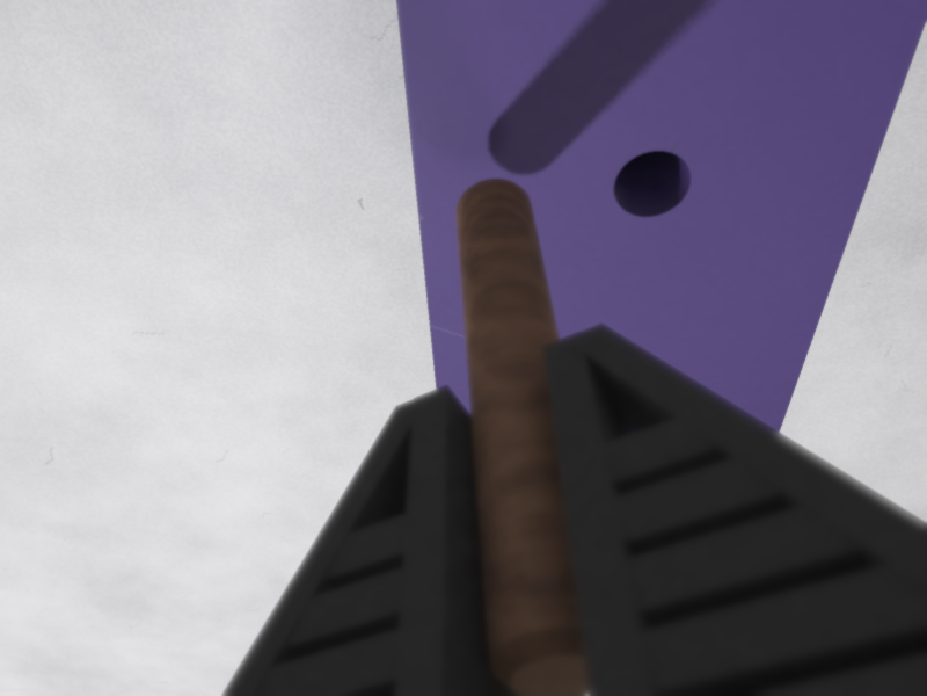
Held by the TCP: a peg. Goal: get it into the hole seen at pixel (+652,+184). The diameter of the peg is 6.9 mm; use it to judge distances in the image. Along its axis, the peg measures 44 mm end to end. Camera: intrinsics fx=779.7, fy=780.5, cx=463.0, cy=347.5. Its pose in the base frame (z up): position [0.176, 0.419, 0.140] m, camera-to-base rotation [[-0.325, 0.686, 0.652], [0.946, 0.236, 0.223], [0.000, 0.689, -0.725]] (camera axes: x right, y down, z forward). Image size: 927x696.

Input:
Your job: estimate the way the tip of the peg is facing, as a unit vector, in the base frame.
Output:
[0.04, -0.04, -1.00]
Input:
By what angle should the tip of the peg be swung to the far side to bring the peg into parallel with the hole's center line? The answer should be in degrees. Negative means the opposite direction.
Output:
0
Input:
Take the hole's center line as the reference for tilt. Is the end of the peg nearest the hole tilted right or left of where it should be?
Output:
left
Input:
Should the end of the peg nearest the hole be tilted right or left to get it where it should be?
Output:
right
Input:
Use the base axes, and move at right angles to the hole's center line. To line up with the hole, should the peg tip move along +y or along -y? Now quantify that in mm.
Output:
+y, 14.8 mm
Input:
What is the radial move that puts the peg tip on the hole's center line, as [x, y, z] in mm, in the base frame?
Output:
[-4.4, 14.8, 0.0]
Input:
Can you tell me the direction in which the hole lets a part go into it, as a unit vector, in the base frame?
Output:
[0.00, 0.00, -1.00]
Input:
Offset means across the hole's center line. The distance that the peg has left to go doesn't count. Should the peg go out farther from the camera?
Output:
Yes
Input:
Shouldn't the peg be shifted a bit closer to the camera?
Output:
No
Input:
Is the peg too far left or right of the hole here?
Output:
left
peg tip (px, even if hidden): (493, 206)
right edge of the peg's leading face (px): (519, 199)
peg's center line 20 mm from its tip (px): (514, 355)
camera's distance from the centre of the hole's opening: 7.9 cm
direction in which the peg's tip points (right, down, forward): [-0.05, -0.67, 0.74]
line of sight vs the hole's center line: 34°
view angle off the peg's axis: 32°
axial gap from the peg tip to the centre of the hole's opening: 4.7 mm
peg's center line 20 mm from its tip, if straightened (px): (500, 360)
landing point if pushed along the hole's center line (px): (491, 178)
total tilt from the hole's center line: 3°
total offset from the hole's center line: 15.4 mm
